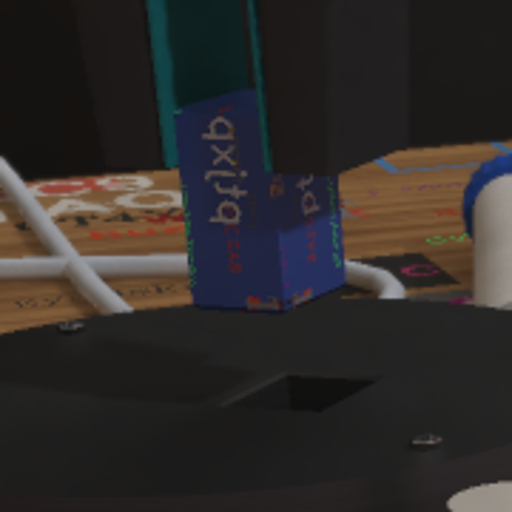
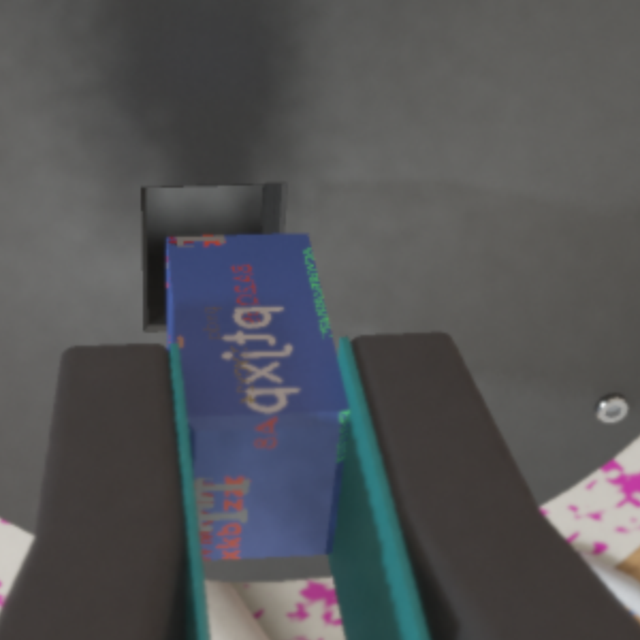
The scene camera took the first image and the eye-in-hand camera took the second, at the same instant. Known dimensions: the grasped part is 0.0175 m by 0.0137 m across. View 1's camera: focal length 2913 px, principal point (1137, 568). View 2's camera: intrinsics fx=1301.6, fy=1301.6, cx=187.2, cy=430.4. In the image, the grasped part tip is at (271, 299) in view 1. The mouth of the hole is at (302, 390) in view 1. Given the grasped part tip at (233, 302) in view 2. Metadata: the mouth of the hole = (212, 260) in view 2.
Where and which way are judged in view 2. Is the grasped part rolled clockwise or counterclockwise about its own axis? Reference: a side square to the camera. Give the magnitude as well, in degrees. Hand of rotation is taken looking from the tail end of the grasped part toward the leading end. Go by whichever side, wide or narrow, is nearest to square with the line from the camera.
clockwise, 9 deg
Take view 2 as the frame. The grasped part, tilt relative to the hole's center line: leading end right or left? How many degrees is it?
0 deg
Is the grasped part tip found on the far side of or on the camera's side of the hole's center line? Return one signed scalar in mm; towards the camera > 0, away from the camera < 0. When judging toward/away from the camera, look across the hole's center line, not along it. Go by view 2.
4.4
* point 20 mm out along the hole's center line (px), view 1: (289, 250)
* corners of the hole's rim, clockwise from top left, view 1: (221, 404), (287, 371), (380, 377), (318, 410)
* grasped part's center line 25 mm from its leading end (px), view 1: (255, 118)
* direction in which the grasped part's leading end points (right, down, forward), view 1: [0.00, 0.95, 0.31]
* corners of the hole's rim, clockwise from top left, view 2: (146, 191), (282, 186), (273, 324), (148, 328)
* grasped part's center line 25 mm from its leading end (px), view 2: (260, 475)
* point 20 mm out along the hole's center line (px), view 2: (229, 374)
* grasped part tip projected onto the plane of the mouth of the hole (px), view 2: (221, 225)
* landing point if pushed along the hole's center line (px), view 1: (280, 398)
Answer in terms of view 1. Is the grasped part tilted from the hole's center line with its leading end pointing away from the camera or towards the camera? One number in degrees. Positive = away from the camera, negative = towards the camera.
0
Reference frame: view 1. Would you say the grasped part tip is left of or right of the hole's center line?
left
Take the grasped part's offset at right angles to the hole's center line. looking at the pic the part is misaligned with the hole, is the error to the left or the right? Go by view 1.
to the left
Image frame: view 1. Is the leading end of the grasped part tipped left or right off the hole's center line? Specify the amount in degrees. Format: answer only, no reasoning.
left, 1 deg
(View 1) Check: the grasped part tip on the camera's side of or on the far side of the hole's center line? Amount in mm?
camera's side, 3.6 mm
